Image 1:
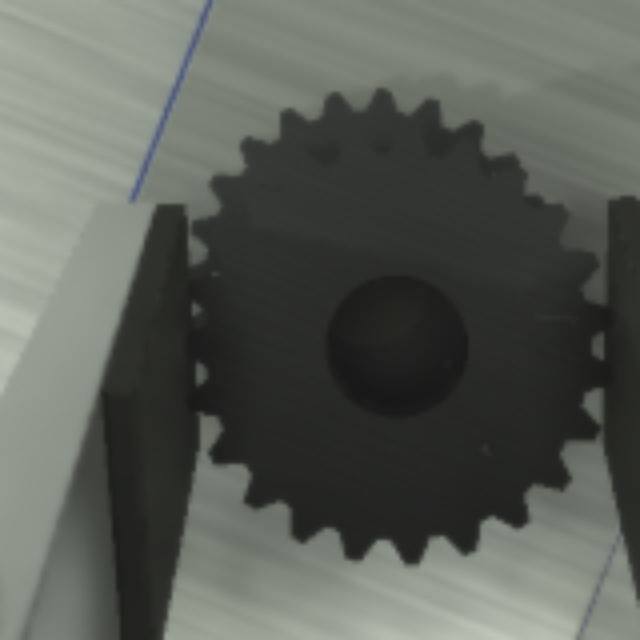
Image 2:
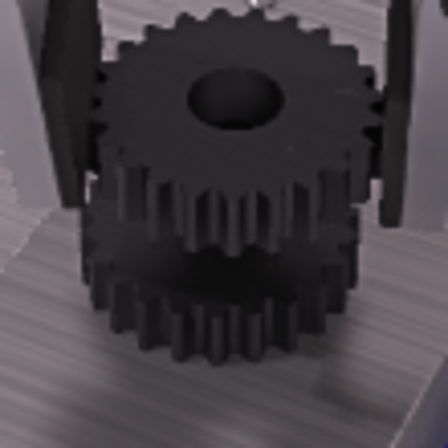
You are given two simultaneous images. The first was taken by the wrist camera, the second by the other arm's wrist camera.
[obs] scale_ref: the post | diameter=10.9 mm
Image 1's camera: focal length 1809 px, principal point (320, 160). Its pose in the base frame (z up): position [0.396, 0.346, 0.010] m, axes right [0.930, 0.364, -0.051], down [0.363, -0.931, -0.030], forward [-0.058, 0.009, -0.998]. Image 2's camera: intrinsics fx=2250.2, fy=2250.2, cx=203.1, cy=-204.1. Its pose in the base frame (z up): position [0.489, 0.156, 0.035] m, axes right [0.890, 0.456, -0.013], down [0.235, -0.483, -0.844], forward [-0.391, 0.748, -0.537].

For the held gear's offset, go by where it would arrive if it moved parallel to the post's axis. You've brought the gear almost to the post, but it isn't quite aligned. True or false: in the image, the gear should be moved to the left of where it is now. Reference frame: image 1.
True
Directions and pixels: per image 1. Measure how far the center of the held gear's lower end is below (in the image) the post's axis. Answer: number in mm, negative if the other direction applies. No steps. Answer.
4.8
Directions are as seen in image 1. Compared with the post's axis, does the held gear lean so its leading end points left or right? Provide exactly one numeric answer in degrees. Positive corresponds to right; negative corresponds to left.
0
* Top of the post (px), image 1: (368, 281)
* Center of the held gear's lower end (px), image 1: (396, 339)
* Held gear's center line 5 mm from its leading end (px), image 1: (396, 343)
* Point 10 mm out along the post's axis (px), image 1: (365, 286)
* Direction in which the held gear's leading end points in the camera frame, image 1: [0.04, 0.03, 1.00]
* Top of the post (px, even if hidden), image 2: (218, 135)
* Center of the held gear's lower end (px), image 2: (235, 152)
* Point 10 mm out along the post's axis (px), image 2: (217, 70)
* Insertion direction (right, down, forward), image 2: [0.01, 0.84, 0.54]
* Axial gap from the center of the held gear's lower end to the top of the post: 1.8 mm
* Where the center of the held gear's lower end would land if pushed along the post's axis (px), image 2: (235, 163)
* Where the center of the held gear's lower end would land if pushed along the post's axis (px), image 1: (396, 338)
